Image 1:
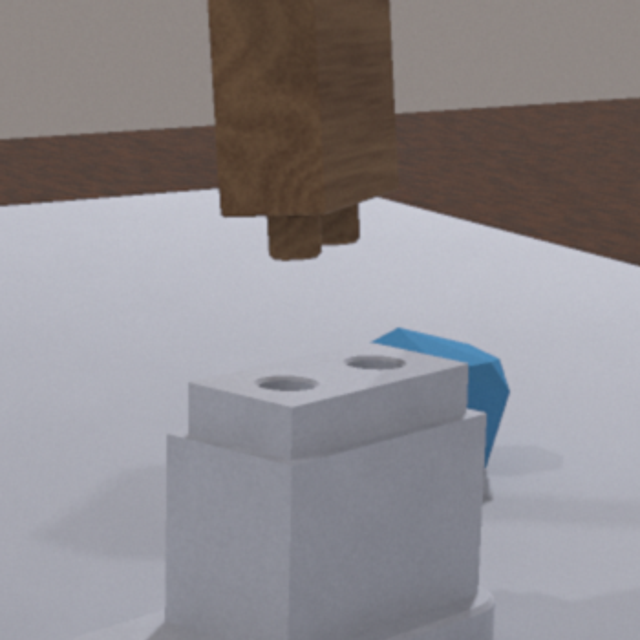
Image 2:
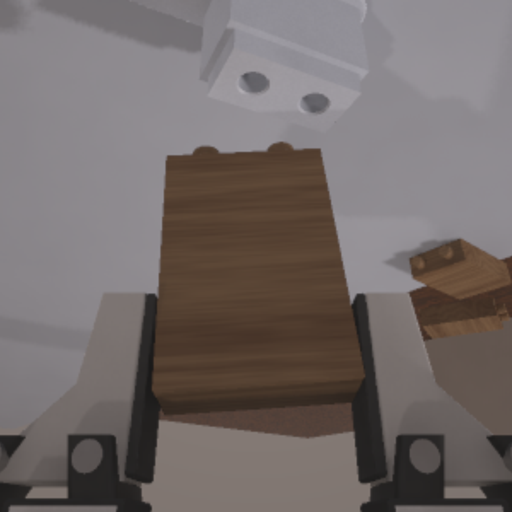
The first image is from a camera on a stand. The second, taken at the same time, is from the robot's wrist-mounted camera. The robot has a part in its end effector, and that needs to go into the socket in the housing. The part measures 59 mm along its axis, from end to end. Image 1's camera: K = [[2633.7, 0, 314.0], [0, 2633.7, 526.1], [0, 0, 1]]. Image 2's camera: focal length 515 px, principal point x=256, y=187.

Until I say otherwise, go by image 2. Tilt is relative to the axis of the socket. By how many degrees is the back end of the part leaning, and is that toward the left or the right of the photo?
4°, toward the right.

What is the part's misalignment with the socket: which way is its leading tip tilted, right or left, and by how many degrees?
Left, 4 degrees

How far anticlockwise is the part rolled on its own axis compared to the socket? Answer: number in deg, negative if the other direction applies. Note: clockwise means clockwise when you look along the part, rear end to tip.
25

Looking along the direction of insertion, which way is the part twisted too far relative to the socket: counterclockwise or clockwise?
counterclockwise

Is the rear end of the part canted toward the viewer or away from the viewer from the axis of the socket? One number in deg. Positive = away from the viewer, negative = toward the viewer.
-6
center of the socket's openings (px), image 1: x=331, y=372
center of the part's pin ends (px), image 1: x=316, y=251
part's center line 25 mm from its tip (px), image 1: x=305, y=55
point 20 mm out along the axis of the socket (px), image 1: x=335, y=226
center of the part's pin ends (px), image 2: x=243, y=151
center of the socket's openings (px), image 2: x=284, y=94
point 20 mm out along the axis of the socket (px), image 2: x=286, y=155
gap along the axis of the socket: 18.5 mm
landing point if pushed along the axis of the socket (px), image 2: x=244, y=95
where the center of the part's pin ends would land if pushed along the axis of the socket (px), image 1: x=312, y=390

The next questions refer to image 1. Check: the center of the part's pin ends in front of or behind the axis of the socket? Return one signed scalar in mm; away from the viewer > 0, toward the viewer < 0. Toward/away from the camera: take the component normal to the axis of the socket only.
-10.3
